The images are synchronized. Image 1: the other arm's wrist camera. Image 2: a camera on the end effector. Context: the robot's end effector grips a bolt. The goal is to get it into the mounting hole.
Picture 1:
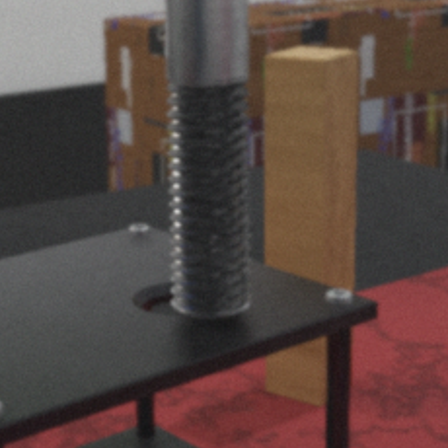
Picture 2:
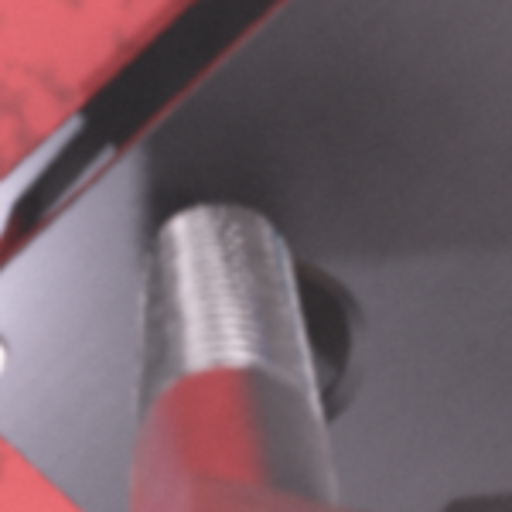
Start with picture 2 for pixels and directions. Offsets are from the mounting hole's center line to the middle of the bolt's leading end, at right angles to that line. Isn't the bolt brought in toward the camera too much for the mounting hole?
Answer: Yes
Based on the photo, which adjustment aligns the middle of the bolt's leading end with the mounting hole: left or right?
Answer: right
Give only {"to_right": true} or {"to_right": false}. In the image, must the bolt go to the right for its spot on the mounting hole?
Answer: {"to_right": true}
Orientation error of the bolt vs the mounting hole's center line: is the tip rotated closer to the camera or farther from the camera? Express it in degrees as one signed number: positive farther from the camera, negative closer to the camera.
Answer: 0
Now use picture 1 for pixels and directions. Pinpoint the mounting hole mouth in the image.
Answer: (182, 298)
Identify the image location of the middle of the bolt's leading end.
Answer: (211, 306)
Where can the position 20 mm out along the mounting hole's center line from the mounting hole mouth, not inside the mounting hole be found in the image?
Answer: (180, 206)
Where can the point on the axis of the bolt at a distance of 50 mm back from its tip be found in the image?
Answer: (207, 57)
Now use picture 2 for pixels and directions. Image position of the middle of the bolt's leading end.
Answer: (217, 270)
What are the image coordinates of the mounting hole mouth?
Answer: (276, 350)
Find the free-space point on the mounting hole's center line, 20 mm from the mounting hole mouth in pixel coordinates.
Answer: (287, 425)
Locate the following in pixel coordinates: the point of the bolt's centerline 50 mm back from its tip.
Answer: (231, 476)
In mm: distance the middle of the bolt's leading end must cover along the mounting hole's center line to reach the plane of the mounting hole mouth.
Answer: 1.9 mm
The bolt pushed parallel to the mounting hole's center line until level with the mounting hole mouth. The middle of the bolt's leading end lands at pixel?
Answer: (217, 265)
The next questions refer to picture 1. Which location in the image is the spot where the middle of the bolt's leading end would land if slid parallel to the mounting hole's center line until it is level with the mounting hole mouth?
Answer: (211, 315)
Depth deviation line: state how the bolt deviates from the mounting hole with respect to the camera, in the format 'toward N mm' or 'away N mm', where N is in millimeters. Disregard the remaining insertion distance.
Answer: toward 10.4 mm
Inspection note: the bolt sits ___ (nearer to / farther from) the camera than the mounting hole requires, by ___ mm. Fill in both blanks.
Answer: Nearer to, 10.4 mm
